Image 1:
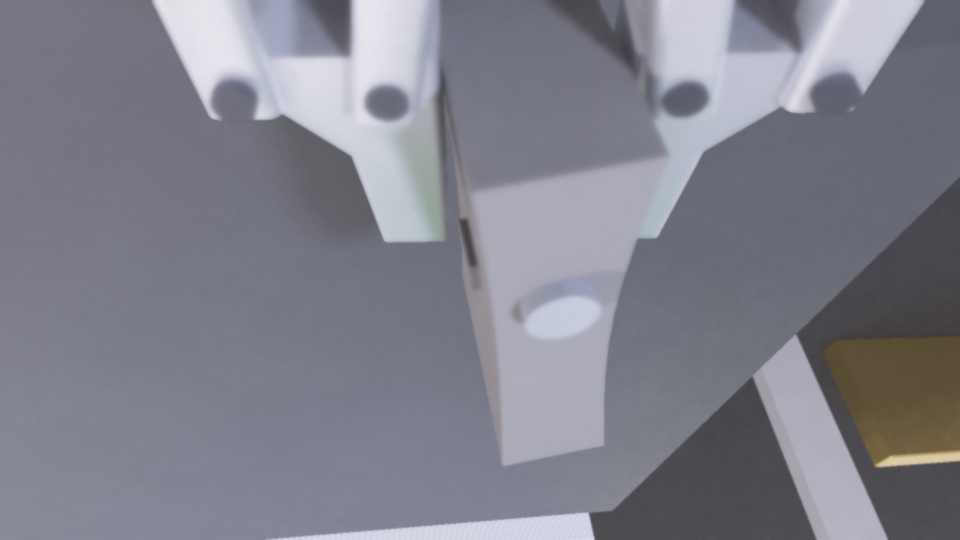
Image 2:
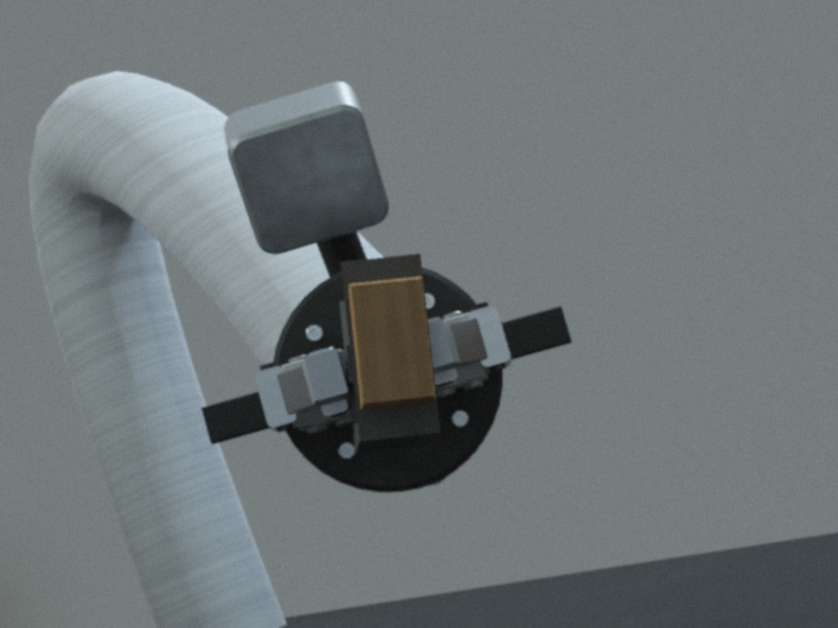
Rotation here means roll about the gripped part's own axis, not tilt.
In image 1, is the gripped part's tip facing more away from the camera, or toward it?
Away

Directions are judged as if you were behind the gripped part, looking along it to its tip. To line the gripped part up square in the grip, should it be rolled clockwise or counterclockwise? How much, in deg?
9° clockwise

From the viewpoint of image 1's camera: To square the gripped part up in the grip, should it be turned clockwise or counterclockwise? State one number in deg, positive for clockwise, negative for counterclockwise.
9

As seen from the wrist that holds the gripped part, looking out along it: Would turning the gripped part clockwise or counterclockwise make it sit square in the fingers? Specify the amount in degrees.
9° clockwise
